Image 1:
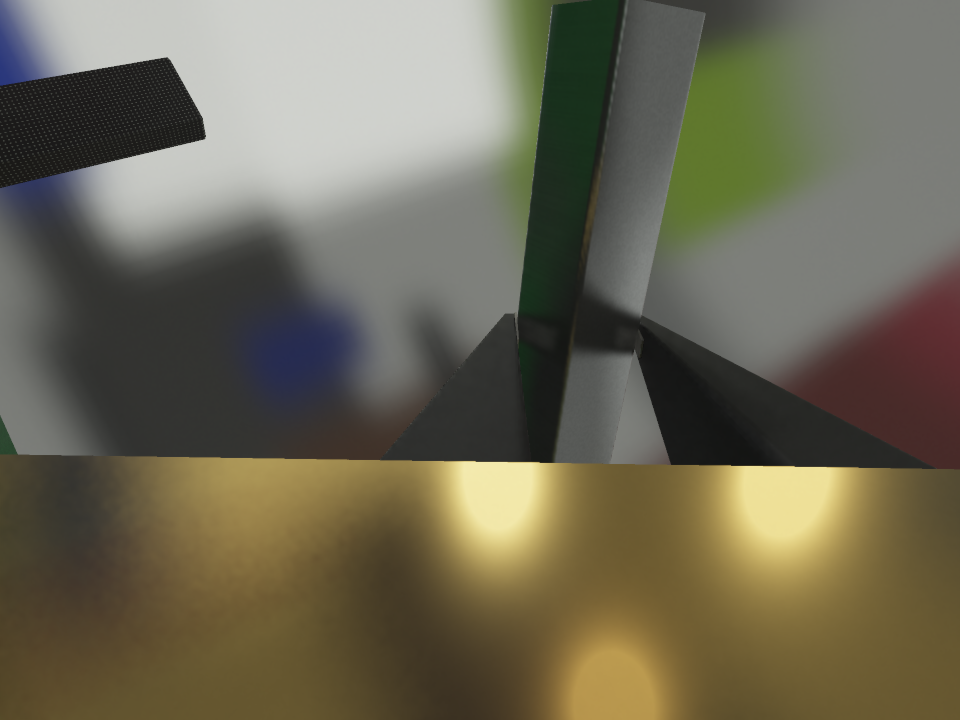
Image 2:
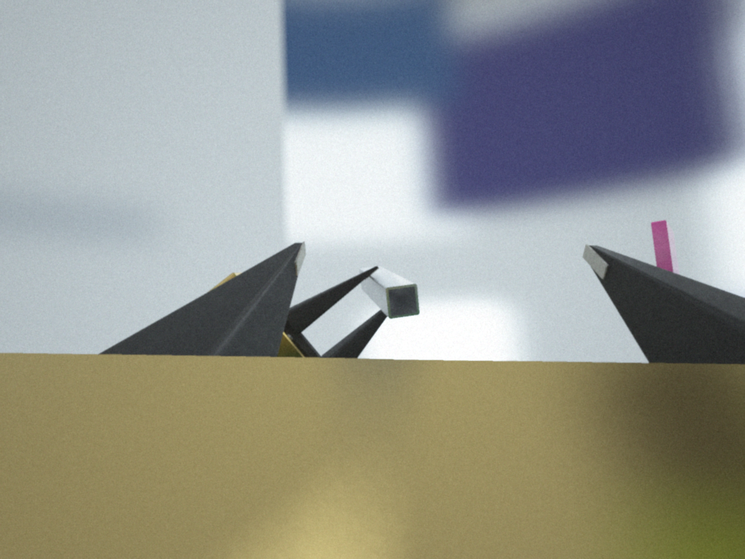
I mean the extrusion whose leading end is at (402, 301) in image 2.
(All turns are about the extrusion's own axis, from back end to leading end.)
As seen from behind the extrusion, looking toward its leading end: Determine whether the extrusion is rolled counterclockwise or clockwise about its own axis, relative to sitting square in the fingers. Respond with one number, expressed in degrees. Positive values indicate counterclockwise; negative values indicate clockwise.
31.6
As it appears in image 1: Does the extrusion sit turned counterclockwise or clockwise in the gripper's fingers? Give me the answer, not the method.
Counterclockwise
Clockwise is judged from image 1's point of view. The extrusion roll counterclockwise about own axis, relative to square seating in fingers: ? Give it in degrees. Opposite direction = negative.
31.6
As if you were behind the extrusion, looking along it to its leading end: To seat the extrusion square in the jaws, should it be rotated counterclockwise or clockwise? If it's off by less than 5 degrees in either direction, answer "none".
Clockwise
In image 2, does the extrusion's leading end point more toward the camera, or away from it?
Toward
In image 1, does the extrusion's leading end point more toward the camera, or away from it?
Away
